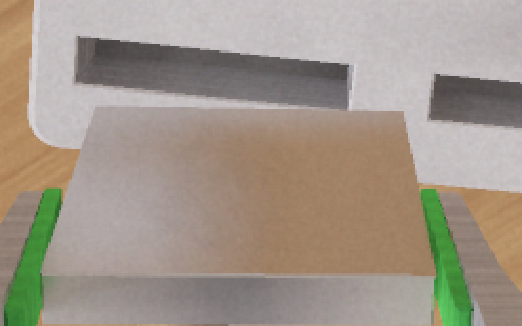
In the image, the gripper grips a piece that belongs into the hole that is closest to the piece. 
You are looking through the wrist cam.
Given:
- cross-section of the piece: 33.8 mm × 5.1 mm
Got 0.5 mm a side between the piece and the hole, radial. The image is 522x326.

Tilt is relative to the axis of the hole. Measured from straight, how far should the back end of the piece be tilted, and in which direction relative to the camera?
5°, toward the camera
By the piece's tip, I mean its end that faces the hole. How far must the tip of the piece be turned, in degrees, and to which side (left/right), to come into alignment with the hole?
3 degrees, right
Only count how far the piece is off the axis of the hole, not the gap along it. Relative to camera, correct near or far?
Far
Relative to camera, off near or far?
Near
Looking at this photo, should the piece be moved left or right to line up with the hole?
It should be moved left.
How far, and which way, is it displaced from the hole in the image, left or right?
5.6 mm right
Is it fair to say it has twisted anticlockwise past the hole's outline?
Yes
